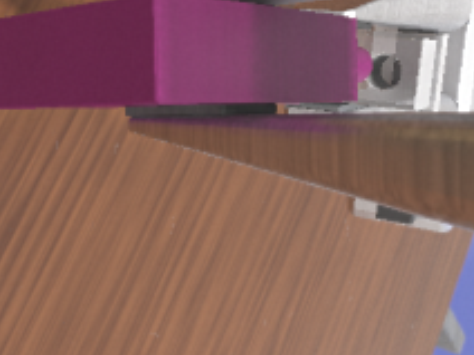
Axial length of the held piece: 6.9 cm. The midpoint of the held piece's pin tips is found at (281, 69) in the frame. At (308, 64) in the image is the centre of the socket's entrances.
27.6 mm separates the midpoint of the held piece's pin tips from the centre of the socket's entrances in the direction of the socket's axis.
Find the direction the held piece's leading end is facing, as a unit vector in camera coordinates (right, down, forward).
[0.72, -0.03, 0.70]

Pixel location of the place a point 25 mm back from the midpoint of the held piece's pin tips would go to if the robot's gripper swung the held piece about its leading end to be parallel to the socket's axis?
(237, 72)

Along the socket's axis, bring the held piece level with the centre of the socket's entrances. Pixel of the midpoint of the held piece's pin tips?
(319, 67)

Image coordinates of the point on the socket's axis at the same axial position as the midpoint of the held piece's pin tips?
(269, 66)

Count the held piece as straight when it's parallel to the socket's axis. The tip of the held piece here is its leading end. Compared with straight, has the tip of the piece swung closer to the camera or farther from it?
closer

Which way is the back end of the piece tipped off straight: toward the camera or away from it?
The back end is tipped away from the camera.

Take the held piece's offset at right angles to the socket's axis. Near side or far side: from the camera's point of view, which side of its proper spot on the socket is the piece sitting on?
Near side

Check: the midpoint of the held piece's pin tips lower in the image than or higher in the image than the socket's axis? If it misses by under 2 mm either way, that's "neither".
neither

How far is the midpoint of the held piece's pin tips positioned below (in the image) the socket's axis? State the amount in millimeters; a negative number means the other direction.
+0.8

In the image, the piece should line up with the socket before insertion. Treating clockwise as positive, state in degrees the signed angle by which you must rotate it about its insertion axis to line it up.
+8°

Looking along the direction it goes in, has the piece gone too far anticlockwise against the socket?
Yes

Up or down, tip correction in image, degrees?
Up 3°

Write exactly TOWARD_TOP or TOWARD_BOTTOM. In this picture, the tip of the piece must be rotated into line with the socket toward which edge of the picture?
TOWARD_TOP
